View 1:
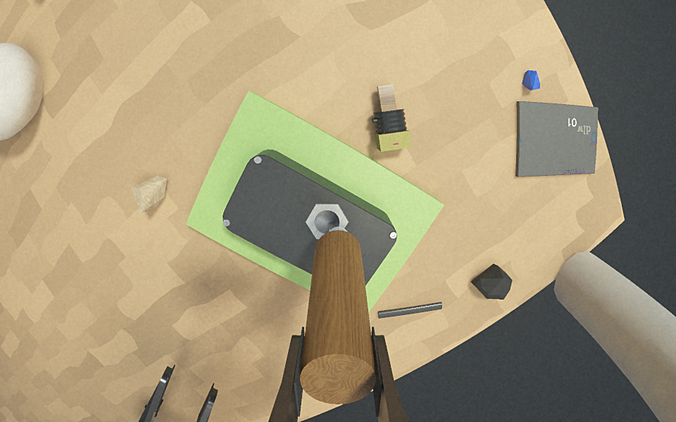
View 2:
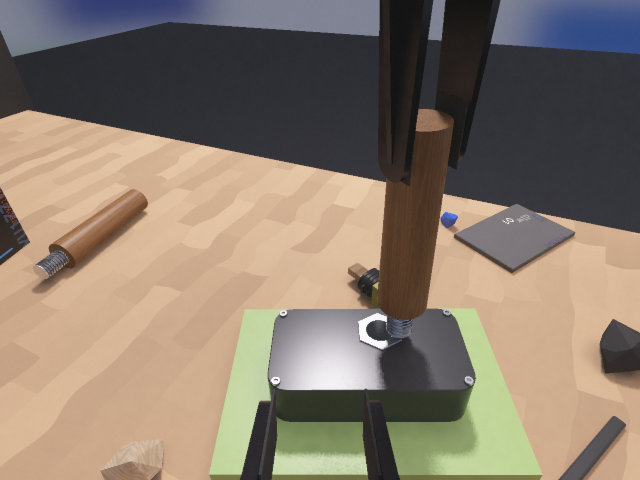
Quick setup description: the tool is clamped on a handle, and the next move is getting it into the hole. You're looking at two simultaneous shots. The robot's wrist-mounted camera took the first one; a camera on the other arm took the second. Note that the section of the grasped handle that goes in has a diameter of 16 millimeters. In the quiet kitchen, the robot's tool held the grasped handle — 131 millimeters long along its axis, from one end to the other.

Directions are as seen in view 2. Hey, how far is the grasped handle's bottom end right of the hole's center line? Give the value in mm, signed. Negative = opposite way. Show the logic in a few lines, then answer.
Tip at [398, 329], hole at [379, 330]
Gap along the axis ≈ 5.4 mm
Pushed straight in, it lands at [397, 335]
Its miss has a component of 18.8 px right
Scale that way ≈ 1.64 px/mm
Offset = 18.8 / 1.64 = 11.5 mm
=> 11.5
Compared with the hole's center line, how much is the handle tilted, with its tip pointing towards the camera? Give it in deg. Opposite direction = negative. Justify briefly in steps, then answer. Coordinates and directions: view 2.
Tip at [398, 329]
50 mm back along its center line: [405, 266]
If it were straight, that would be at [407, 265]
The difference has a component of 1.1 px closer to the camera
At about 1.18 px/mm, that's 1.1 / 1.18 = 0.9 mm
Its back end leans asin(0.9 / 50) = 1° that way, so its tip points farther from the camera
=> -1
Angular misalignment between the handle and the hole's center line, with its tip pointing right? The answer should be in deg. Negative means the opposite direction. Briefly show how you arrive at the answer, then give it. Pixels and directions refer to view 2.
Tip at [398, 329]
50 mm back along its center line: [405, 266]
If it were straight, that would be at [407, 265]
The difference has a component of 1.7 px left
At about 1.91 px/mm, that's 1.7 / 1.91 = 0.9 mm
Its back end leans asin(0.9 / 50) = 1° that way, so its tip points right
=> 1
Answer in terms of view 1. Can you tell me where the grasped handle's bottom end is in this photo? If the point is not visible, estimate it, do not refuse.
[338, 237]
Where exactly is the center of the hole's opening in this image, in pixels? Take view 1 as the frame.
[326, 222]
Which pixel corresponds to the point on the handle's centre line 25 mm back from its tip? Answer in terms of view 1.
[338, 252]
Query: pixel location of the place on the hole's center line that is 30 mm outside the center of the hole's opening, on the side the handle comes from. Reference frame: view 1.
[326, 238]
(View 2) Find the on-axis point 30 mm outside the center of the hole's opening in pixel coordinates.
[383, 295]
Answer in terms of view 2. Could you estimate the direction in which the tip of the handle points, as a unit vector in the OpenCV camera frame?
[0.04, 0.80, 0.60]
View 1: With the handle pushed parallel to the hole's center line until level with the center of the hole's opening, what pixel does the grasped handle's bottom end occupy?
[337, 234]
